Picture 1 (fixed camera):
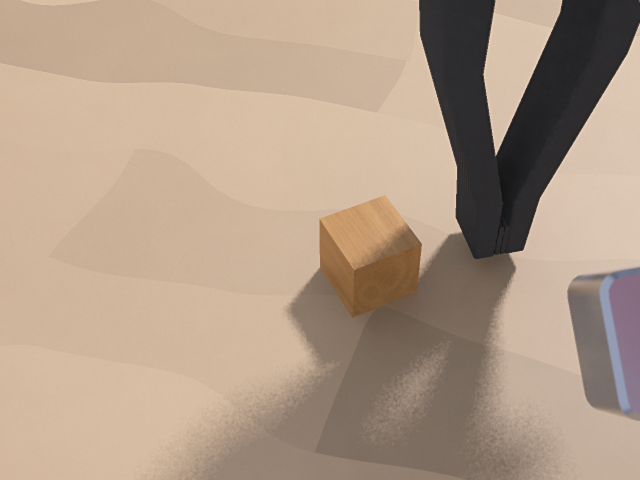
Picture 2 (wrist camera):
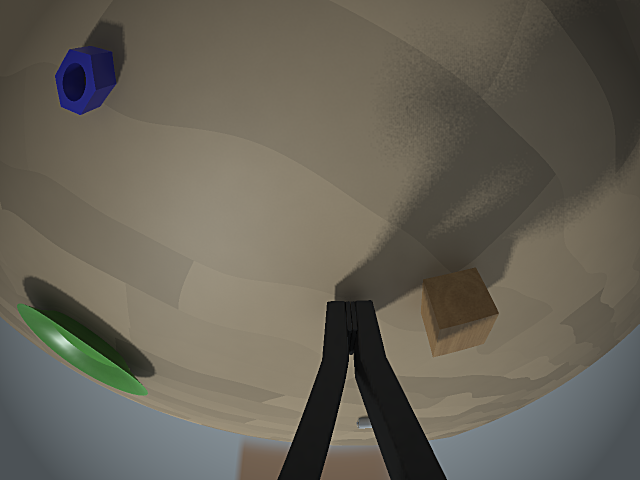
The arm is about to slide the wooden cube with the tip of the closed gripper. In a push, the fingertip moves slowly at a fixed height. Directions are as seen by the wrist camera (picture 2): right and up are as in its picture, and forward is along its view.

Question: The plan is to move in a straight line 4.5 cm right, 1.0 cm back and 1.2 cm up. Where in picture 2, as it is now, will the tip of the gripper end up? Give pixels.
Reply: [453, 289]

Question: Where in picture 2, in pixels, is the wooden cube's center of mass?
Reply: [455, 313]

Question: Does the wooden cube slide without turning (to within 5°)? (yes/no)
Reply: no

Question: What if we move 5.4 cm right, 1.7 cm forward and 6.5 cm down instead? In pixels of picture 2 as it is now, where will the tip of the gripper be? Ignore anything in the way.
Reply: [428, 402]
